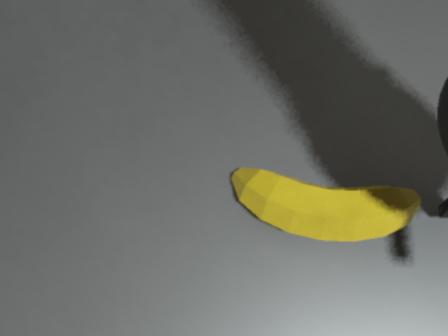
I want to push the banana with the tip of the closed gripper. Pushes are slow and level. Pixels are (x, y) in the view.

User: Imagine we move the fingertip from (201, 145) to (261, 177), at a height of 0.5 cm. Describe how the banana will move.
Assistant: It slides along with almost no turn.
